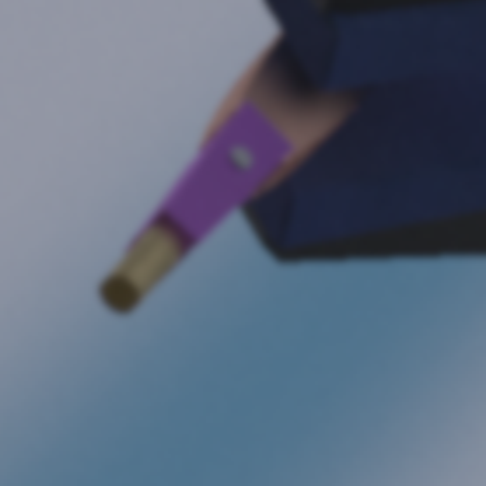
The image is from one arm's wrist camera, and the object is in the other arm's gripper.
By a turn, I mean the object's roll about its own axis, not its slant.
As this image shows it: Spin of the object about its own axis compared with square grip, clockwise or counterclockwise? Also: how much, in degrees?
21° clockwise
